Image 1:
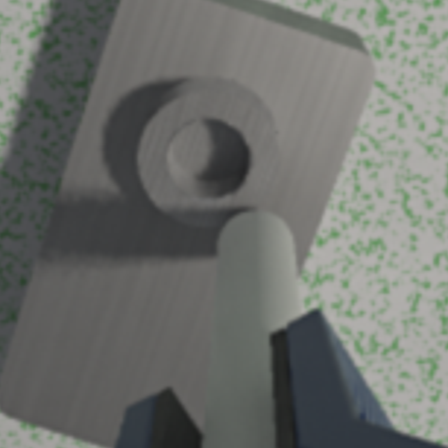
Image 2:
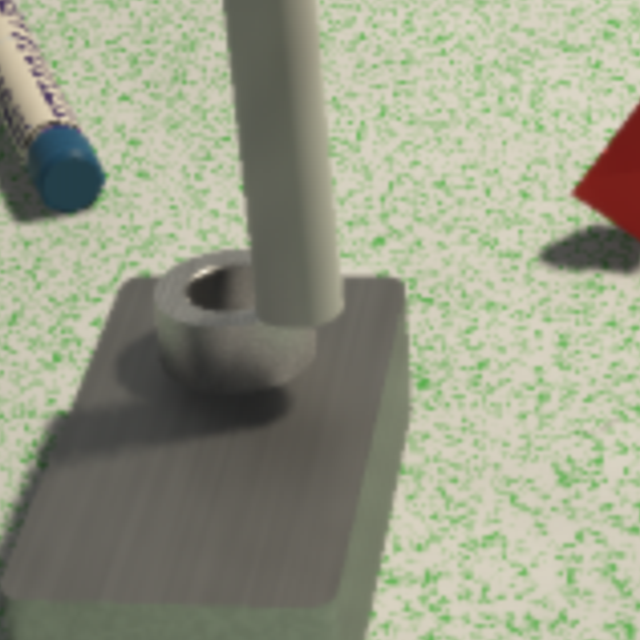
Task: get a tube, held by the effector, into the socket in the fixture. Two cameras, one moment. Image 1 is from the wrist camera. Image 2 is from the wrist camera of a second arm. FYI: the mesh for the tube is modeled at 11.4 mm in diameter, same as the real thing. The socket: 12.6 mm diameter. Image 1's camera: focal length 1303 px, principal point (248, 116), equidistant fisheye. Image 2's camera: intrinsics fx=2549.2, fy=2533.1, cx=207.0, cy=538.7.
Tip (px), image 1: (256, 246)
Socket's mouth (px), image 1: (208, 160)
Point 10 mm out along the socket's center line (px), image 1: (207, 179)
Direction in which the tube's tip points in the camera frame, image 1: [0.00, -0.18, 0.98]
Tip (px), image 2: (300, 308)
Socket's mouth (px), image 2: (231, 287)
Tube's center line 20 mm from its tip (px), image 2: (286, 167)
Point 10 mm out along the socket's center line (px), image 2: (225, 221)
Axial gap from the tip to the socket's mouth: 0.0024 m
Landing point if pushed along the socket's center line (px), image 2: (301, 324)
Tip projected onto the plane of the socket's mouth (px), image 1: (255, 241)

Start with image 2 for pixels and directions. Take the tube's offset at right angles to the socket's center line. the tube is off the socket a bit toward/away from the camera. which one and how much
toward, 11.8 mm

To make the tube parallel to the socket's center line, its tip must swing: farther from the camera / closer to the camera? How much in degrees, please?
3 degrees farther

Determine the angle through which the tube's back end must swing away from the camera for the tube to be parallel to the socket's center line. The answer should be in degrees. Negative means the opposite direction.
-3

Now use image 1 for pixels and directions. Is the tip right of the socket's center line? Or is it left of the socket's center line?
Right

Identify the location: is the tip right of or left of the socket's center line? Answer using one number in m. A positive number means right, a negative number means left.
0.0074
